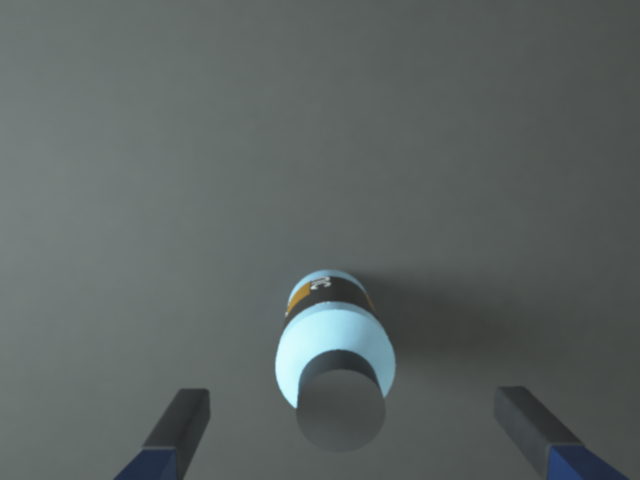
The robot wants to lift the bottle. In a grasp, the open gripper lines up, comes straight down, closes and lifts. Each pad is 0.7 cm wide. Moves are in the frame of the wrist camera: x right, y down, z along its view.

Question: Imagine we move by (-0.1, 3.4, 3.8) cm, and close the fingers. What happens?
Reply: The fingers miss it, and close on air.

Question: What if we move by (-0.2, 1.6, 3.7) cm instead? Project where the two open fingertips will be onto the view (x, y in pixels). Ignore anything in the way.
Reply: (232, 403) and (444, 402)

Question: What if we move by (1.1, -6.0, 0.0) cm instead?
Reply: (247, 192) and (530, 192)

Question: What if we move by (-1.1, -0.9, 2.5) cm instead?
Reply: (199, 346) and (429, 345)

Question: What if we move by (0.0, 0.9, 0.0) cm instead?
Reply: (210, 437) and (493, 434)
